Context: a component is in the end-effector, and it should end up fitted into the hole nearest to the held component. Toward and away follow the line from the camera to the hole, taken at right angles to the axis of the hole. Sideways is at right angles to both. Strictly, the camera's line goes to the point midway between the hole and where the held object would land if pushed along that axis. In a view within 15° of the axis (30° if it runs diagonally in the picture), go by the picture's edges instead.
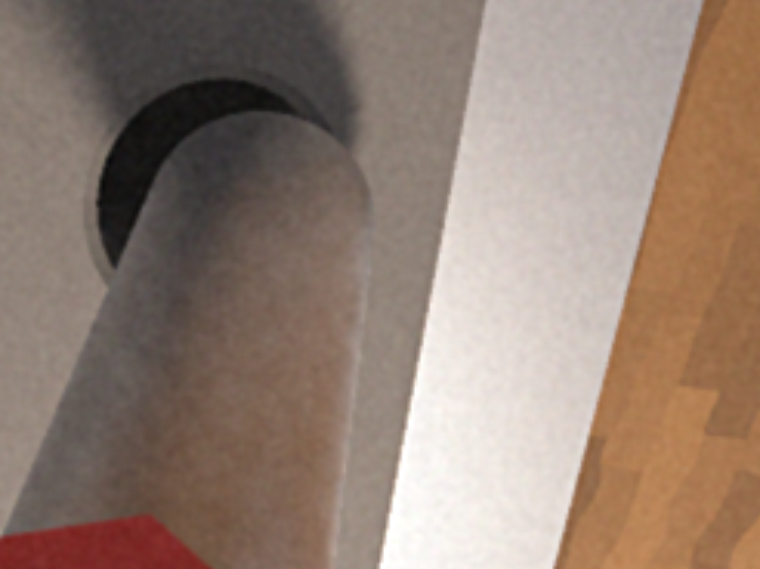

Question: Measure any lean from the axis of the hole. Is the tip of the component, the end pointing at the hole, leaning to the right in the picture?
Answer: Yes

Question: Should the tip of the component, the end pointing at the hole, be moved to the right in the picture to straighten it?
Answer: No

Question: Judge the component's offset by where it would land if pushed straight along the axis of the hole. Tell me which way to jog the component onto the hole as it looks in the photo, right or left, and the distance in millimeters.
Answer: Left, 4.9 millimeters

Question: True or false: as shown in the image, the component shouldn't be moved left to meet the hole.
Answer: False

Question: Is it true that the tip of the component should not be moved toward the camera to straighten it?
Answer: Yes

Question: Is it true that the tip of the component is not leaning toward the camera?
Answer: No
